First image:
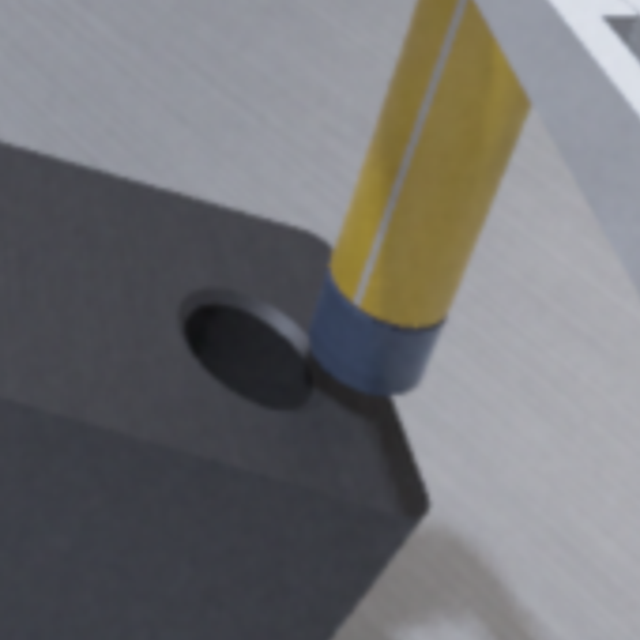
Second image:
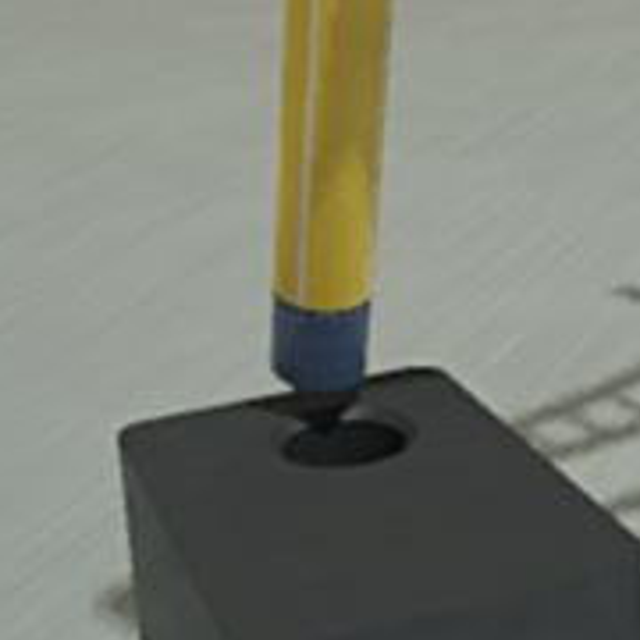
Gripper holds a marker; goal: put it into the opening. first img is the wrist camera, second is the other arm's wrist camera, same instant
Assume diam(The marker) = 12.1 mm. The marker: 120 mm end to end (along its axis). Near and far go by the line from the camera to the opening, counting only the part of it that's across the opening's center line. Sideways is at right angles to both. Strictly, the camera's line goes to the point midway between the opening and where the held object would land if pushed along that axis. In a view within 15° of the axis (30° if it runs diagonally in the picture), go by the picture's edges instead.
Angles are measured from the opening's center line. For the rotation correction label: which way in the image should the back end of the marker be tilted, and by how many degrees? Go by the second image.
Left, 6.8°

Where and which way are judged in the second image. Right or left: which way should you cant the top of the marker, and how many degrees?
Left, 6.8 degrees

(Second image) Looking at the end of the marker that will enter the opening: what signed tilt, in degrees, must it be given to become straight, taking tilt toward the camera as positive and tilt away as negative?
11.0°

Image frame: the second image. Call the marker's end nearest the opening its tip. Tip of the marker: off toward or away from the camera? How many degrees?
Away, 11.0°

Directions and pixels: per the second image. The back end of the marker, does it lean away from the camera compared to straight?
No

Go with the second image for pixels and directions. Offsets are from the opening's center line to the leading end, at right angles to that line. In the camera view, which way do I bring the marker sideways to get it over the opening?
To the right

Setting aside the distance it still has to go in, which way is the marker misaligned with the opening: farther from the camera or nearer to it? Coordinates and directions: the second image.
Farther

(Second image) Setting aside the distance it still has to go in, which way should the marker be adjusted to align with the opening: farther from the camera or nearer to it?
Nearer
